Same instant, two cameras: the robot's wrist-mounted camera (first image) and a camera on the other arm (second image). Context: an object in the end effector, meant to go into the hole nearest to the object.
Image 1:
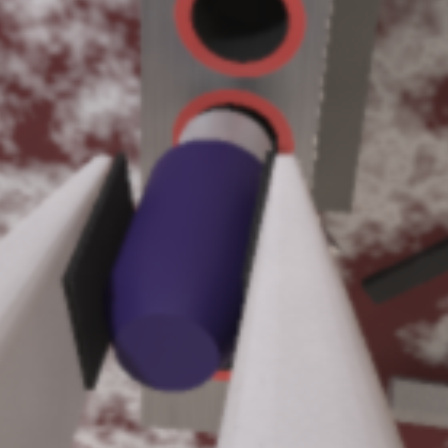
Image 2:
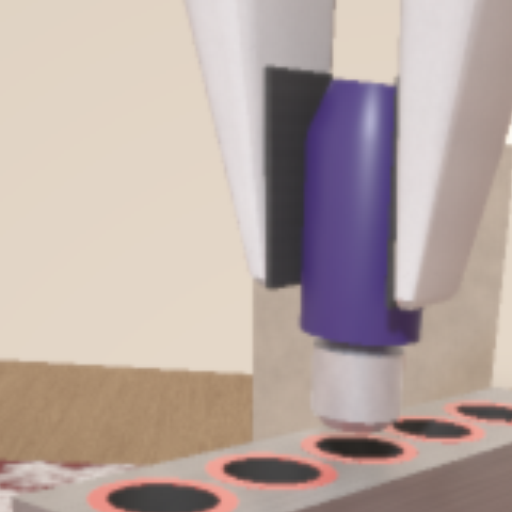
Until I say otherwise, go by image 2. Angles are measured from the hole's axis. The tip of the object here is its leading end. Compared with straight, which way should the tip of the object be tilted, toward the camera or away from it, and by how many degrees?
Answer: Toward the camera, 2°
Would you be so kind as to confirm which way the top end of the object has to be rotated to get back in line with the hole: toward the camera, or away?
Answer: Away
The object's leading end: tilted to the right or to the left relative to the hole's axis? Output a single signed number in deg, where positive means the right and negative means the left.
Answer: -1
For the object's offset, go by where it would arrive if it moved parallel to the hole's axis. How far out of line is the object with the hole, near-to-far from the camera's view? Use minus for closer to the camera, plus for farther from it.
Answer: -2 mm
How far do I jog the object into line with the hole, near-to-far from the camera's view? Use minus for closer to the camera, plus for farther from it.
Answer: +2 mm
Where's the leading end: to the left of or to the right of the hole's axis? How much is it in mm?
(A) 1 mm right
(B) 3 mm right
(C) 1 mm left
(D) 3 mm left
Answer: C
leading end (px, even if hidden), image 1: (227, 143)
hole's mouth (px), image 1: (233, 142)
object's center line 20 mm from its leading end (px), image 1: (206, 218)
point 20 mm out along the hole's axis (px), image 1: (216, 216)
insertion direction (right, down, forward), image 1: [-0.01, -0.55, 0.84]
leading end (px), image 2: (354, 424)
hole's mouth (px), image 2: (359, 447)
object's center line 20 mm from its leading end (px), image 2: (363, 291)
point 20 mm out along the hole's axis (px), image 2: (366, 318)
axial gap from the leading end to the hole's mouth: 4 mm
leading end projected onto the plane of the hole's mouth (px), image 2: (353, 450)
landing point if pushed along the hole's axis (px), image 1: (231, 129)
